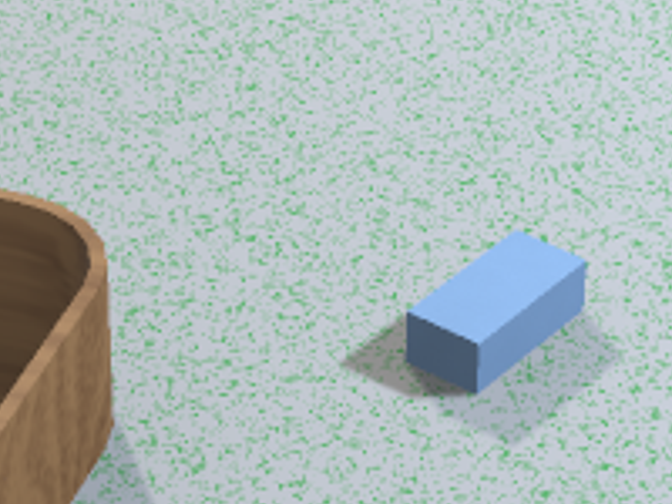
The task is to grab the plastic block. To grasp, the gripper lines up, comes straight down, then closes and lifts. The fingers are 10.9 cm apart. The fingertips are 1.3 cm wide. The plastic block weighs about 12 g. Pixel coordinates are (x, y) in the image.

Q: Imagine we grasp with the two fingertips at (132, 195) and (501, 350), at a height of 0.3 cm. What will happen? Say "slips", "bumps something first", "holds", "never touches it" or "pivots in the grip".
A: bumps something first
